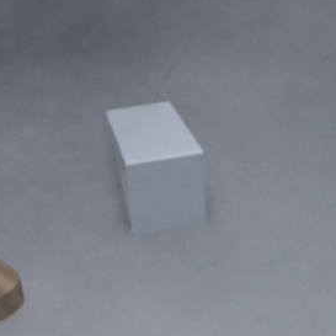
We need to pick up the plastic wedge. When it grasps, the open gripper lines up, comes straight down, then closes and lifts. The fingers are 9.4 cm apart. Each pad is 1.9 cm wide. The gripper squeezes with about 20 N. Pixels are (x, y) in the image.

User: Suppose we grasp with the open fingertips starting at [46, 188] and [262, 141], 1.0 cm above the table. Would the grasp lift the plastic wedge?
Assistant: Yes
